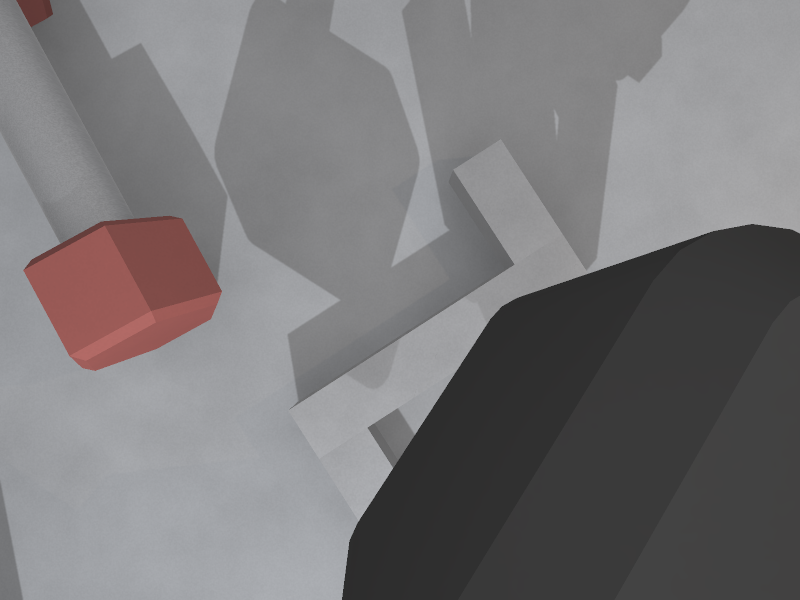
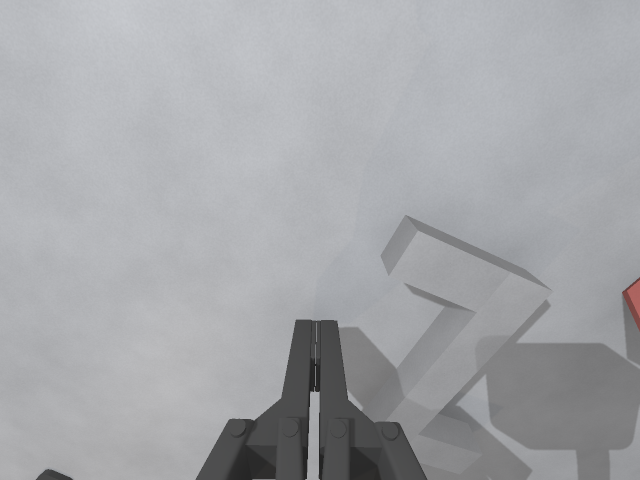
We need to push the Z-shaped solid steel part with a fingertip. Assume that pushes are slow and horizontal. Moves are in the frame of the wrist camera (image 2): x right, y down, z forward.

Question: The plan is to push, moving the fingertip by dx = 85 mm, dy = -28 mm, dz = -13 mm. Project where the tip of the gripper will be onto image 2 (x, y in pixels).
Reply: (527, 278)

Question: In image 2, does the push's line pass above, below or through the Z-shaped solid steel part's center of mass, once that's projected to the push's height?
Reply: Above it

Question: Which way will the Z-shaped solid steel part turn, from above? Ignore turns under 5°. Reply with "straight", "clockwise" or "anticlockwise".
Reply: clockwise
